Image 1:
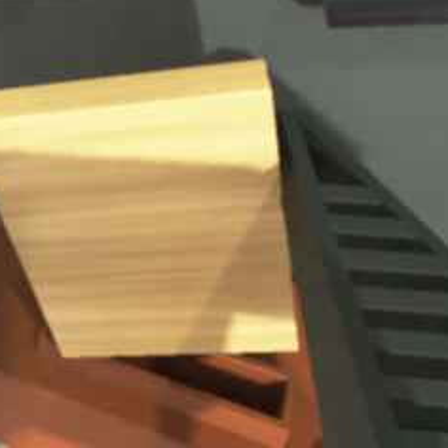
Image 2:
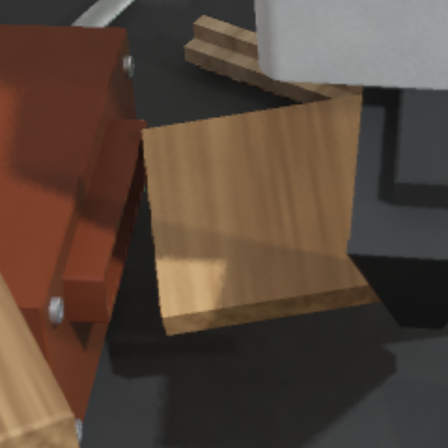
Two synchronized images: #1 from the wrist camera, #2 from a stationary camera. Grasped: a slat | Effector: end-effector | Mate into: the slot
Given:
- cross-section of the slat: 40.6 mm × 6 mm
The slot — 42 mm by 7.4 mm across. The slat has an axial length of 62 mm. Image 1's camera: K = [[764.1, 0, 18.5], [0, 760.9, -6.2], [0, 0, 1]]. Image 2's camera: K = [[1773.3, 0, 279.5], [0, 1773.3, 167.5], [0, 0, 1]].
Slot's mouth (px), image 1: (163, 355)
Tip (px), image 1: (175, 338)
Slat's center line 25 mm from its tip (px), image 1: (152, 254)
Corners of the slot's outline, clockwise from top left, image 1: (60, 300), (286, 378), (281, 419), (47, 334)
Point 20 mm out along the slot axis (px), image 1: (171, 291)
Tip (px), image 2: (153, 229)
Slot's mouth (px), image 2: (128, 217)
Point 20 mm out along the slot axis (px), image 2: (239, 221)
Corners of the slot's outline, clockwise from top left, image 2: (145, 129), (149, 160), (109, 312), (105, 280)
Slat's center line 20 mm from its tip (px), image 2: (264, 211)
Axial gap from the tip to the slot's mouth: 4.6 mm
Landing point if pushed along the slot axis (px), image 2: (127, 228)
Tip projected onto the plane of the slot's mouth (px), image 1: (173, 352)
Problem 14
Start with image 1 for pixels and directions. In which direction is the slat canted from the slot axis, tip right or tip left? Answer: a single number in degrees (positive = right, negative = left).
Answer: 12
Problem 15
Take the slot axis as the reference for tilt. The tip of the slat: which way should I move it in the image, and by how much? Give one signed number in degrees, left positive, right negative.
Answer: 12°
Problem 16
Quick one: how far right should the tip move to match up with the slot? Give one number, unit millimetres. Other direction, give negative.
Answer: -1.7
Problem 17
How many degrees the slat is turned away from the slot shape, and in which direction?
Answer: 16° counterclockwise
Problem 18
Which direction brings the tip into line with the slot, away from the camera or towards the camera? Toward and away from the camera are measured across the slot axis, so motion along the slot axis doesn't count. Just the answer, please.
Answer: Towards
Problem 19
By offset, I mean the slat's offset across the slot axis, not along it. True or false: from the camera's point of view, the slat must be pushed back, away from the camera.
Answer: False
